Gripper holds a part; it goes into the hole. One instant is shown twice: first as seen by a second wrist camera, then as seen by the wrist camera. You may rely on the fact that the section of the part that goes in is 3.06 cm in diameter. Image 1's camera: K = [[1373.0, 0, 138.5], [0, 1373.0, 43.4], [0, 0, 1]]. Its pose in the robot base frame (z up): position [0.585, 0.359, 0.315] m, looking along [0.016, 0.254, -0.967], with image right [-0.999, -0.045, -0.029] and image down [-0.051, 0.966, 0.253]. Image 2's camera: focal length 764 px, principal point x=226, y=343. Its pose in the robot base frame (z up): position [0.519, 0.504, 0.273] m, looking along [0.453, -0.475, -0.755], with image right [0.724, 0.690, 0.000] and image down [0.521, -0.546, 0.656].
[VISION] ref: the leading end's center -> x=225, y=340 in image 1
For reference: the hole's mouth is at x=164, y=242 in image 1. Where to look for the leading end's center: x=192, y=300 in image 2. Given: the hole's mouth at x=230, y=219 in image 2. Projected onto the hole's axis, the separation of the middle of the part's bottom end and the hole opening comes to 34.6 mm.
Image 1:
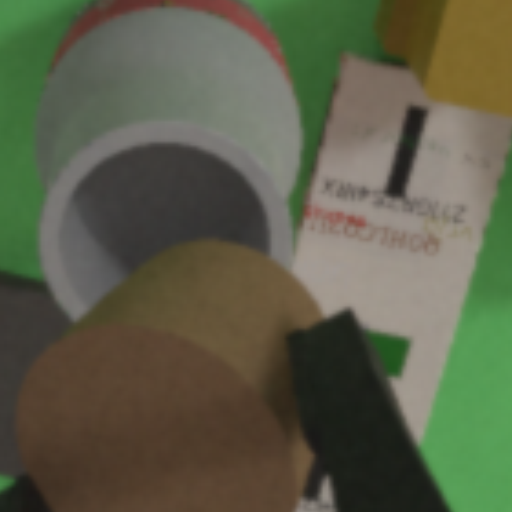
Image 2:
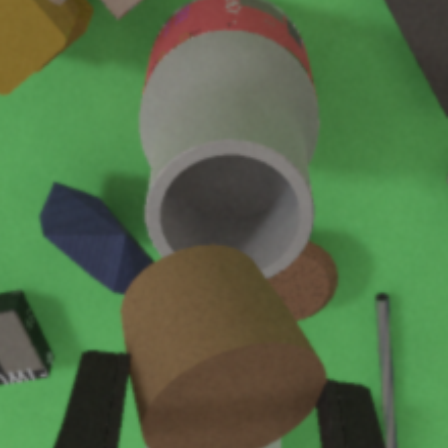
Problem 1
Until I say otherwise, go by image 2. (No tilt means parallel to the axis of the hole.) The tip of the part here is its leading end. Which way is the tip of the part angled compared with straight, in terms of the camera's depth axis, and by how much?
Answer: Toward the camera, 9.5°
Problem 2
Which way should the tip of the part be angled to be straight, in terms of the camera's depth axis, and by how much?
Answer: Away from the camera, 9.5°
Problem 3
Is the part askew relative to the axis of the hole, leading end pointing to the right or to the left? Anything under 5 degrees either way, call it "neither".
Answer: left
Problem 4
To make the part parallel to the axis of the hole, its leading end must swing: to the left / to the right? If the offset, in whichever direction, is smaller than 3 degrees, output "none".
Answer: right
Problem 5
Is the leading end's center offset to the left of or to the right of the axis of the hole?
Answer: left
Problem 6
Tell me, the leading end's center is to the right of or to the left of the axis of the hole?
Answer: left
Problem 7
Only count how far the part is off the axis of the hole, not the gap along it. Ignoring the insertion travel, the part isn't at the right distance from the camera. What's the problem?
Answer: It's too close to the camera.
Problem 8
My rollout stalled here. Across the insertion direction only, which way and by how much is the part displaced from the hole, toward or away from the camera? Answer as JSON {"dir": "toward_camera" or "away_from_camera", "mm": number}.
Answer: {"dir": "toward_camera", "mm": 4}
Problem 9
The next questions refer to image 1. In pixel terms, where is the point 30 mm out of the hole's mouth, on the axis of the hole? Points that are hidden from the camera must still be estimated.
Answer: x=162, y=335
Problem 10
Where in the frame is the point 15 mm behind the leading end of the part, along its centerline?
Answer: x=184, y=406
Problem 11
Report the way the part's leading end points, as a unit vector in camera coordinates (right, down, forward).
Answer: [0.37, -0.31, 0.87]
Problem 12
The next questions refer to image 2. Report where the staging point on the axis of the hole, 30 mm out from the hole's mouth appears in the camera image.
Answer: x=230, y=301
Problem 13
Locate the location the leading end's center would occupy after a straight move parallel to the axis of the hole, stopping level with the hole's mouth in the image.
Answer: x=197, y=203
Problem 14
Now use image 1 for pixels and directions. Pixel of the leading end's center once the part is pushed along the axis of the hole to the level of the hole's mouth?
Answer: x=218, y=232
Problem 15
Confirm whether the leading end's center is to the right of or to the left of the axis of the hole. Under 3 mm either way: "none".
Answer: right
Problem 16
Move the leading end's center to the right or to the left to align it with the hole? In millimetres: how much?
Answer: 8 mm left
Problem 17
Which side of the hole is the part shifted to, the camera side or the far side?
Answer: The camera side, 2 mm.
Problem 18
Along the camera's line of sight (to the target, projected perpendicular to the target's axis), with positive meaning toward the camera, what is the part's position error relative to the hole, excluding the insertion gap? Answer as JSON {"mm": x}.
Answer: {"mm": 2}
